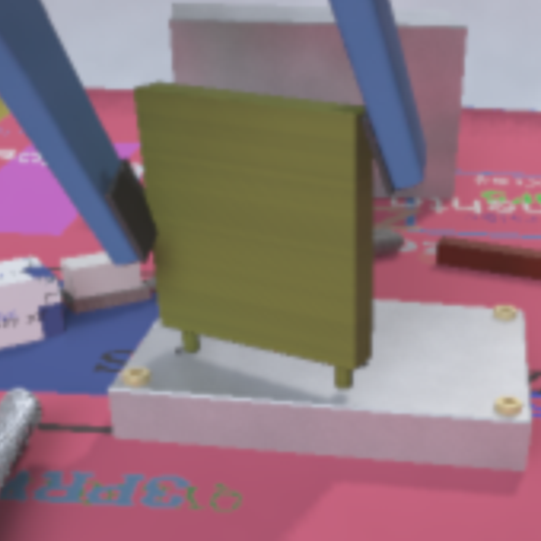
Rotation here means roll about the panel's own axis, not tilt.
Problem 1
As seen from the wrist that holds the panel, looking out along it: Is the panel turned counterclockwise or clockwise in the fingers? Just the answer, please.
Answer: clockwise

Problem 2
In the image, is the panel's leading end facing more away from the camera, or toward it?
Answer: away
